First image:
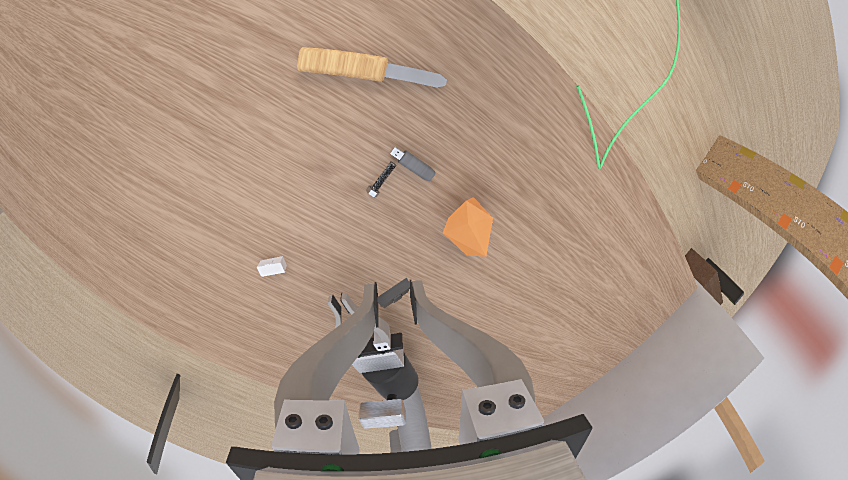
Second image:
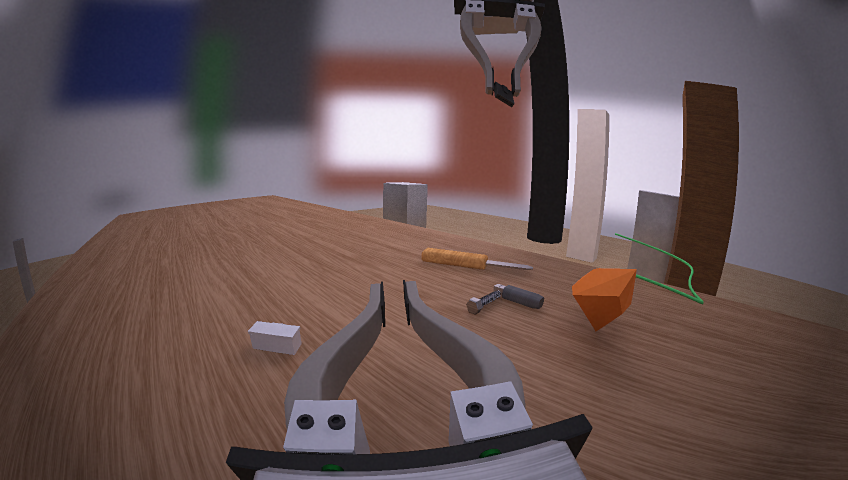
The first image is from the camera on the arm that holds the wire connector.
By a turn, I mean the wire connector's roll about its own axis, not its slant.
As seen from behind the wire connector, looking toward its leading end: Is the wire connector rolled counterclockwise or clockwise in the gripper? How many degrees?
Counterclockwise, 30.1 degrees

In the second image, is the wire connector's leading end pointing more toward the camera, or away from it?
Toward
